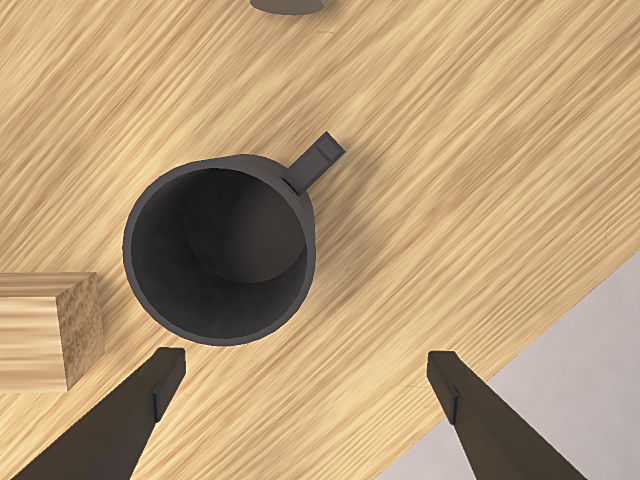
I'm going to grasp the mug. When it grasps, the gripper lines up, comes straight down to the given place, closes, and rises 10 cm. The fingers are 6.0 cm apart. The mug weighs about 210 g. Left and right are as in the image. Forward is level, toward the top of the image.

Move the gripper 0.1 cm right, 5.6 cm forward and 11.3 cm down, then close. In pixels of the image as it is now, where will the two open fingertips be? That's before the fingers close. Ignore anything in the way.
[245, 136] and [374, 139]

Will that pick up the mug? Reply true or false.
false
